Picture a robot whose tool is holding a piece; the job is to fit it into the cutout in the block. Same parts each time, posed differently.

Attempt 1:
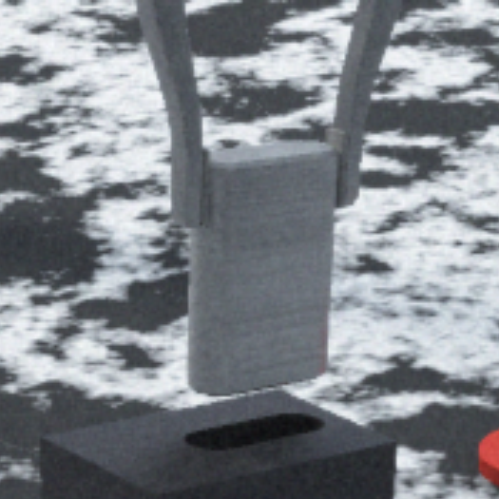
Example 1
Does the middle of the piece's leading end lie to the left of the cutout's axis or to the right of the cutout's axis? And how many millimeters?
0 mm

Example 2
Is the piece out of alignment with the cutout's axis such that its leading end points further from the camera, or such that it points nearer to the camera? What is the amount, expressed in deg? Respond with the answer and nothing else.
0.0°

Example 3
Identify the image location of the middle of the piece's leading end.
(257, 380)

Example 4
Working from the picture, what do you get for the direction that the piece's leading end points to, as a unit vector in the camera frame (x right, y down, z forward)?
[-0.07, 0.88, 0.48]

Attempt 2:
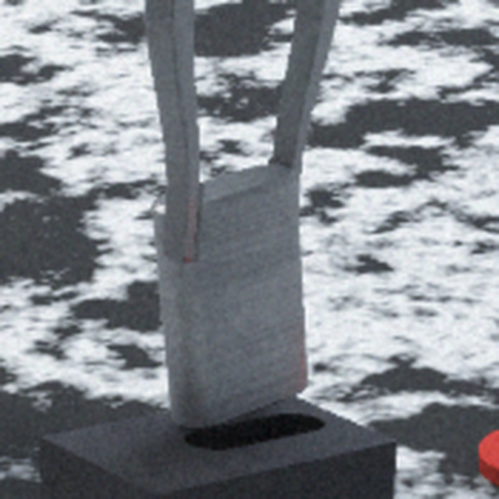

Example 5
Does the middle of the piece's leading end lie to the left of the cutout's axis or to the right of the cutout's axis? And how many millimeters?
Left, 4 mm

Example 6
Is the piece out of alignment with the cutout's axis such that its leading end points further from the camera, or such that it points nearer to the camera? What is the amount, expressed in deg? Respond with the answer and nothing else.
Further, 5.5°

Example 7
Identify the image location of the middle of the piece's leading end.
(241, 404)

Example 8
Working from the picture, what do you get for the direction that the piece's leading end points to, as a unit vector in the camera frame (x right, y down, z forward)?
[0.03, 0.82, 0.56]

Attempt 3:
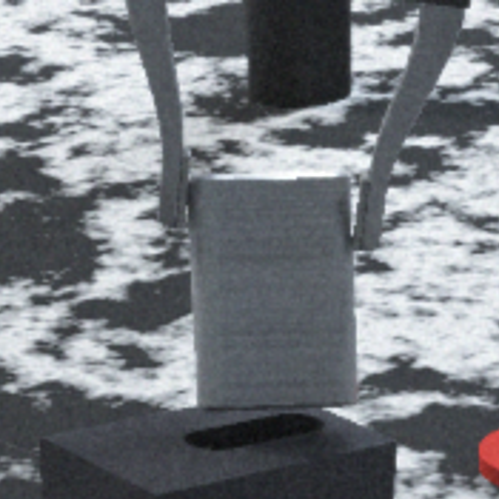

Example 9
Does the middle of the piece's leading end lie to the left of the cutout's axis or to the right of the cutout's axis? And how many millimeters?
Right, 6 mm

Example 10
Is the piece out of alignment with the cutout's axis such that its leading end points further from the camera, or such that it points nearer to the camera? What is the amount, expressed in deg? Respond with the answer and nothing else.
Nearer, 16.1°

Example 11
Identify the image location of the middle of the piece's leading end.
(278, 408)

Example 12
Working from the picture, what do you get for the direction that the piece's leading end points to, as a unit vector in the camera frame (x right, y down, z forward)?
[0.03, 0.97, 0.22]

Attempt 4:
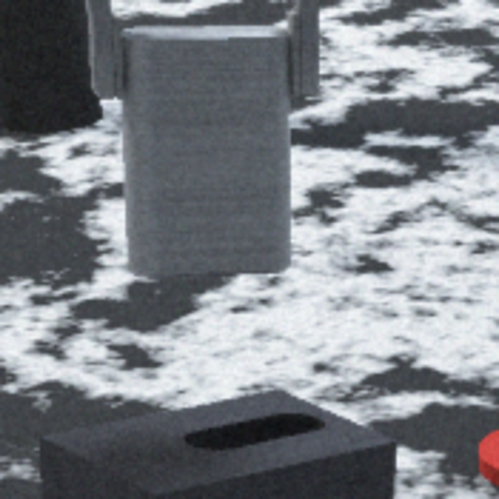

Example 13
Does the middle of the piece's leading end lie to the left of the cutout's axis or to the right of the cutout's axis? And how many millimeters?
Left, 13 mm

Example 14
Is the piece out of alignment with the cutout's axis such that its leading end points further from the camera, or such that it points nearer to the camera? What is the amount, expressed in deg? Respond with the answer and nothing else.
Nearer, 4.0°

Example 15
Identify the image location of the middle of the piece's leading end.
(209, 271)

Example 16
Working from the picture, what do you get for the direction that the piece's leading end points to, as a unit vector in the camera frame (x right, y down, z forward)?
[-0.01, 0.91, 0.42]

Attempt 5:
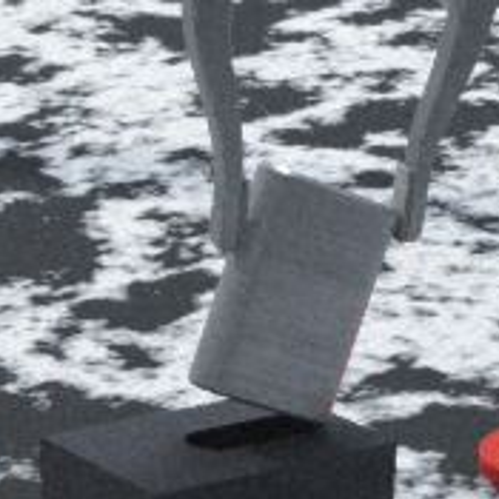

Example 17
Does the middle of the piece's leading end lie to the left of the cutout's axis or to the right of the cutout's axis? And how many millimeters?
0 mm

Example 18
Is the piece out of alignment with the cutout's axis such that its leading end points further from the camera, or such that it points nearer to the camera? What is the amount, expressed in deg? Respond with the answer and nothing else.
Nearer, 13.0°

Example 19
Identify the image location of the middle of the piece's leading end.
(256, 404)

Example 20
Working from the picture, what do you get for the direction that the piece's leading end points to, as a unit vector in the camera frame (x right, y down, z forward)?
[-0.34, 0.91, 0.23]

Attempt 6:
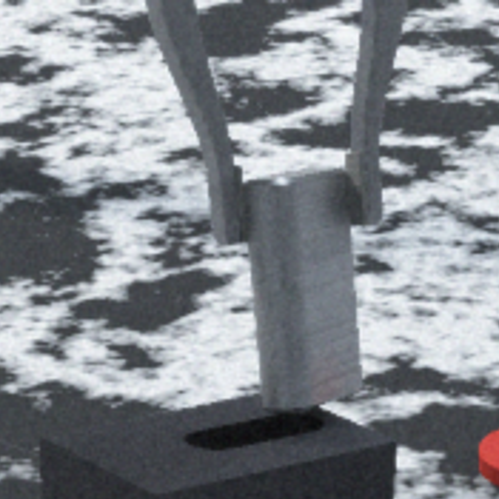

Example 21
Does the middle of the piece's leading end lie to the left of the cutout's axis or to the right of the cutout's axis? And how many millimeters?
Right, 14 mm

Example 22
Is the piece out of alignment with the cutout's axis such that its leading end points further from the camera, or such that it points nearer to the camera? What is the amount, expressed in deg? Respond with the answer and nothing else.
Nearer, 9.5°

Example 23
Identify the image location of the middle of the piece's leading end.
(314, 400)

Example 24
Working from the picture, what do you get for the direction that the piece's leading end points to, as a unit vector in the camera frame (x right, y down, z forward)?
[0.07, 0.94, 0.33]

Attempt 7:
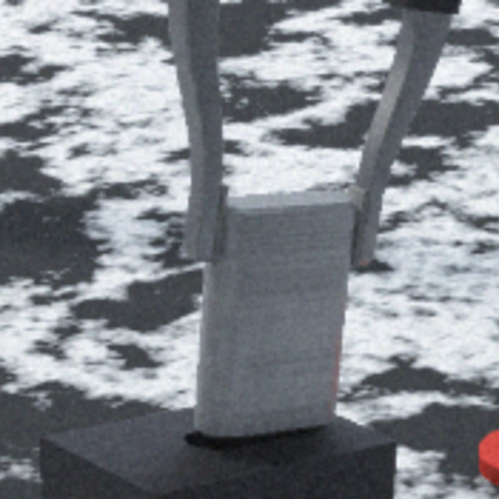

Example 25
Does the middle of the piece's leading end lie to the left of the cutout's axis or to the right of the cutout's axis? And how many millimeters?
Right, 2 mm

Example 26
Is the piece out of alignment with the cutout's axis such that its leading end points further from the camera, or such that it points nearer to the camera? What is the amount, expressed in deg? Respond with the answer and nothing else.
Nearer, 1.1°

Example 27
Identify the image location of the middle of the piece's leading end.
(264, 426)

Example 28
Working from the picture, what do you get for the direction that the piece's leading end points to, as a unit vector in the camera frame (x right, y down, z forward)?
[-0.11, 0.88, 0.46]

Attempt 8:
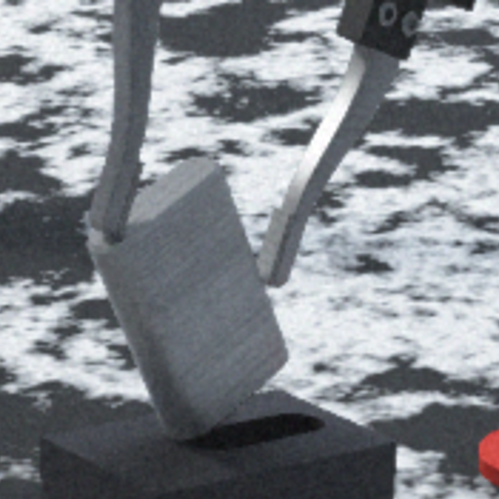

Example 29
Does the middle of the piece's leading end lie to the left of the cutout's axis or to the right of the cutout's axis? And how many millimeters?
Left, 7 mm

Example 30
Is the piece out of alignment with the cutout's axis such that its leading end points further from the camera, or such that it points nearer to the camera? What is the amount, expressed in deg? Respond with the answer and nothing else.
Further, 16.1°

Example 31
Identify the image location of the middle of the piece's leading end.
(228, 395)

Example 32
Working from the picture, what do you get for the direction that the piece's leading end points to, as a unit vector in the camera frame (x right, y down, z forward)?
[0.26, 0.68, 0.69]
